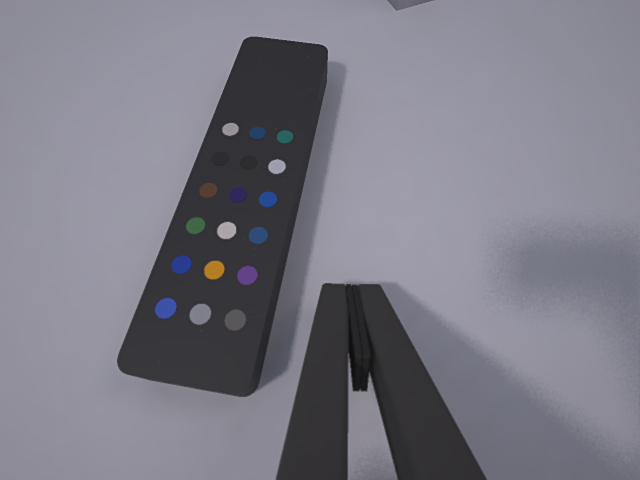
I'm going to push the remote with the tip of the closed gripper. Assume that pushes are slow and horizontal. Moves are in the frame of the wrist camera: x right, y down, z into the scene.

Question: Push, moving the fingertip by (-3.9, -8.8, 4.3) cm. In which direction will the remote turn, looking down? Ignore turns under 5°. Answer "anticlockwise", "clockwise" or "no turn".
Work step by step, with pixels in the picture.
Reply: The push goes from (350, 298) to (262, 100).
In the picture, it goes mostly up.
The center of mass is at (249, 183).
The push's line passes right of the center of mass.
Pushing up, right of the center of mass, turns it counterclockwise.
Answer: anticlockwise
